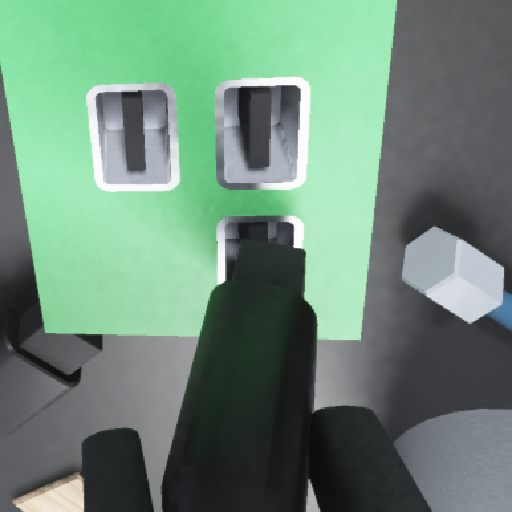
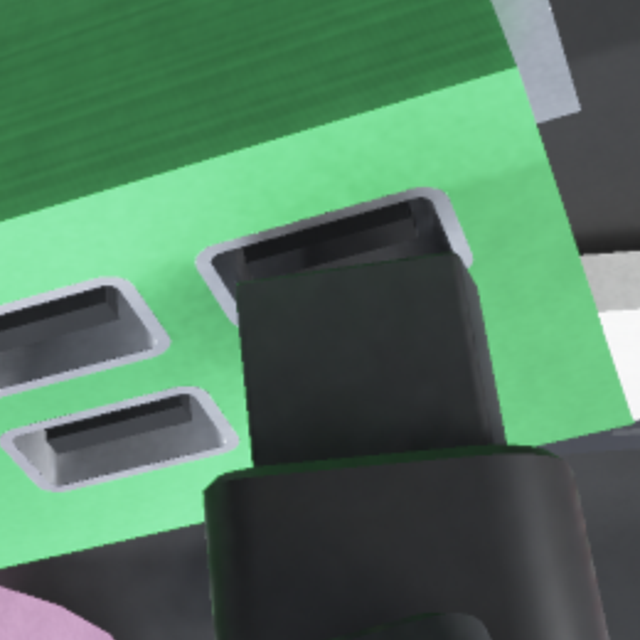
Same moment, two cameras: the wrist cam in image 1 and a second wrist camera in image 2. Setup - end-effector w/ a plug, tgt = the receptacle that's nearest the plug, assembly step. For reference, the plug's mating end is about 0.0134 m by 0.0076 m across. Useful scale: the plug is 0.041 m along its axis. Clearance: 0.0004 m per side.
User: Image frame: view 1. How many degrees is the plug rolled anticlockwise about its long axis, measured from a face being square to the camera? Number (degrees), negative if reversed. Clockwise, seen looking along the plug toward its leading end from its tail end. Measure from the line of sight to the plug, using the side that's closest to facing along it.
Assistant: +6

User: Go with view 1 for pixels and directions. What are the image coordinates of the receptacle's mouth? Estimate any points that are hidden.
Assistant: (259, 262)

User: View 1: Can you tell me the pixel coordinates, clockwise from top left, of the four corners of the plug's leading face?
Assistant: (240, 236), (306, 247), (303, 335), (240, 321)

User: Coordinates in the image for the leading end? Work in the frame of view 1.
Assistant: (272, 286)

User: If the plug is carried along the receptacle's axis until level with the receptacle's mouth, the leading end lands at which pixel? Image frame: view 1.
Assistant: (268, 269)

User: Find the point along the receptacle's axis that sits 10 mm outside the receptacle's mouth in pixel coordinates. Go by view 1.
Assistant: (272, 328)

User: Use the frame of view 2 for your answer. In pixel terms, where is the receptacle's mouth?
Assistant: (334, 261)

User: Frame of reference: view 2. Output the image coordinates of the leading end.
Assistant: (355, 283)

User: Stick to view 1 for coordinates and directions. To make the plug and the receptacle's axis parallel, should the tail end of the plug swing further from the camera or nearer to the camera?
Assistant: Further

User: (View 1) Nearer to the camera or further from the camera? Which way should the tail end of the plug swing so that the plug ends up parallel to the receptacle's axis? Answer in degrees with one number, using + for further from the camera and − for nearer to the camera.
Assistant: +10

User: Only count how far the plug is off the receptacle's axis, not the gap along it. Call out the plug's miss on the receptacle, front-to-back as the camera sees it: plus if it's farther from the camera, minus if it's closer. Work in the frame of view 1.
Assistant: +1.3 mm

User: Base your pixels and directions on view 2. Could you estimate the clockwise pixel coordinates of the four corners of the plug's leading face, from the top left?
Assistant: (231, 281), (457, 248), (478, 285), (265, 314)

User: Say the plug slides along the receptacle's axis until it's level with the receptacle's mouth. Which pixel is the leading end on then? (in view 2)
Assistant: (346, 246)

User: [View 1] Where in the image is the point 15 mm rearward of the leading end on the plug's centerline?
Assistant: (257, 377)

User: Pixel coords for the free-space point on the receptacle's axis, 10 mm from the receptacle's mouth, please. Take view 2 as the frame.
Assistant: (367, 404)

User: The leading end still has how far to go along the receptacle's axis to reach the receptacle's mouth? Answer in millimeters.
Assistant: 2.8 mm

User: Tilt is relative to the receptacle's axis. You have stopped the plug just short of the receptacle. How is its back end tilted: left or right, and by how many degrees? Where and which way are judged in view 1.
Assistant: Left, 14°

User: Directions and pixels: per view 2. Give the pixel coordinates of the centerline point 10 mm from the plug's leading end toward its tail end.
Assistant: (380, 454)
